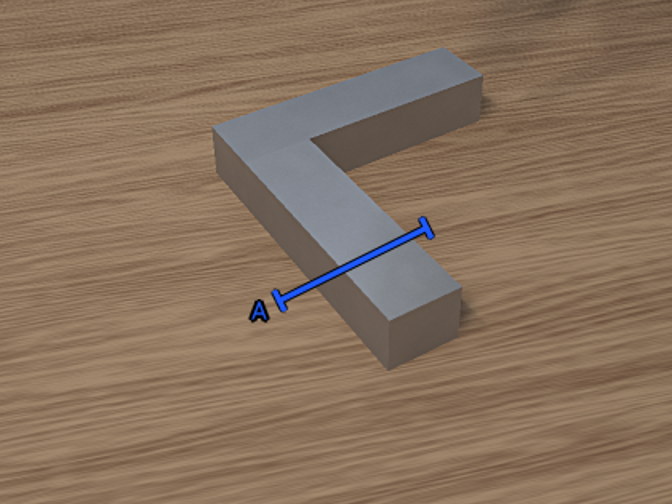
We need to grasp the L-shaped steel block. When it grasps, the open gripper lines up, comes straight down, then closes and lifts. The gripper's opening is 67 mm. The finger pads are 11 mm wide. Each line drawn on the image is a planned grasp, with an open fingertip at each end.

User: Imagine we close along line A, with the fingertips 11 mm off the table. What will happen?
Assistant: It swings in the fingers, since they grip too far from its center of mass.
